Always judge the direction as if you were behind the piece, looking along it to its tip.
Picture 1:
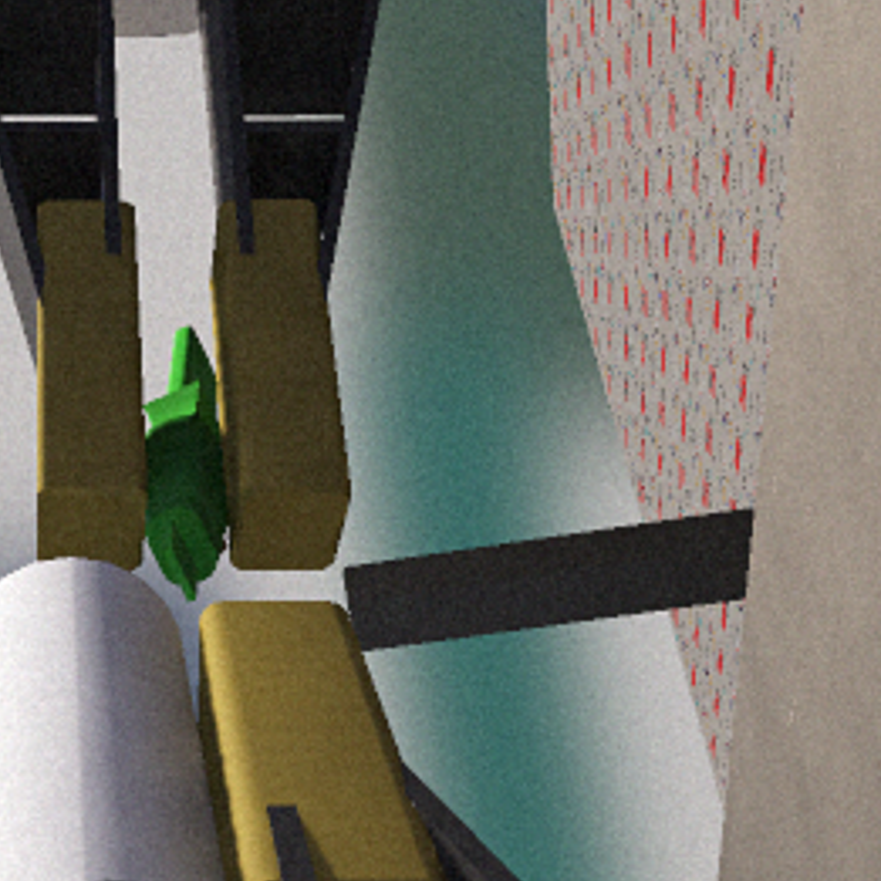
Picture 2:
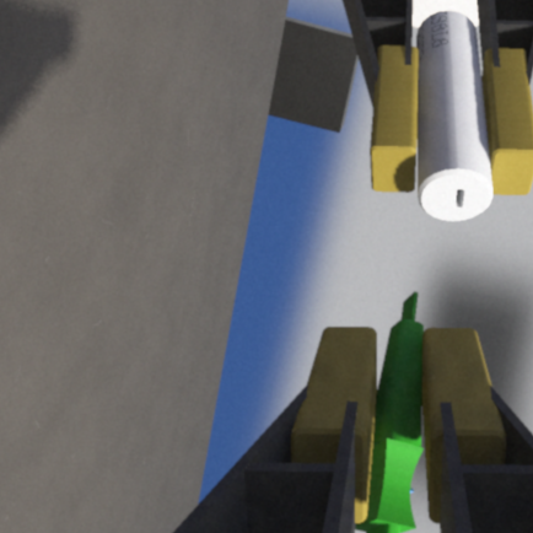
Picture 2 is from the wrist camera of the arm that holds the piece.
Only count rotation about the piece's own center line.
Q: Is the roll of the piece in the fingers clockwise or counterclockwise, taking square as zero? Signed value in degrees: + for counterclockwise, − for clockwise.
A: -25.7
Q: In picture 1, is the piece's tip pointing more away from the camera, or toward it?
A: toward
